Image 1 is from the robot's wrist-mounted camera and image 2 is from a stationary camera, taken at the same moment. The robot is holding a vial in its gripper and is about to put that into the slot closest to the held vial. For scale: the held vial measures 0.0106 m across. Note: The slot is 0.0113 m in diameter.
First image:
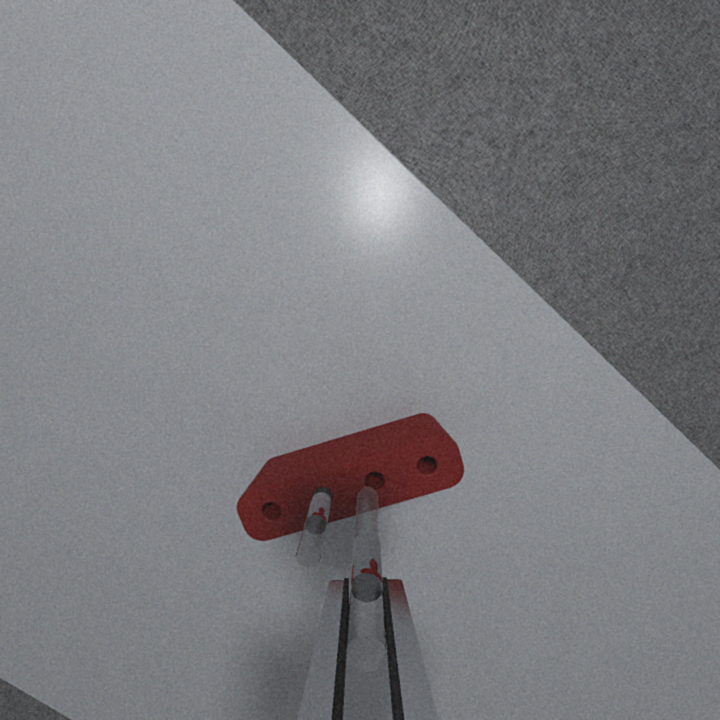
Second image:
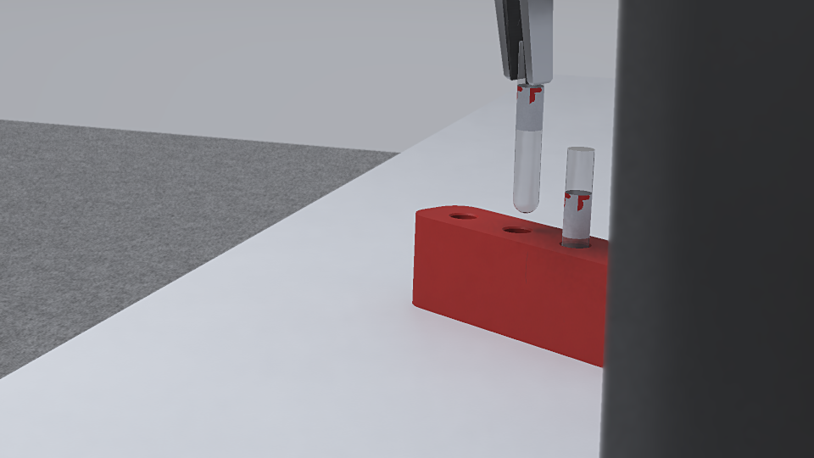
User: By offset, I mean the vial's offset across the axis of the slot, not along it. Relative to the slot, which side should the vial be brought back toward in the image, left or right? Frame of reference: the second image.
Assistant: Left
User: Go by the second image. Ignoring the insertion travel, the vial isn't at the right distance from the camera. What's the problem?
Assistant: It's too close to the camera.
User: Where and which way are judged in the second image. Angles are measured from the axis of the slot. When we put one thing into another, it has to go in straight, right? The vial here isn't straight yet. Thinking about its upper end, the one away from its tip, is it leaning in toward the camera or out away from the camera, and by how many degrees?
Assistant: In toward the camera, 2 degrees.
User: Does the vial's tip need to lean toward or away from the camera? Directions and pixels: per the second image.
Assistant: It needs to lean toward the camera.
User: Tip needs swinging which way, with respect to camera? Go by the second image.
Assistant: Toward the camera.
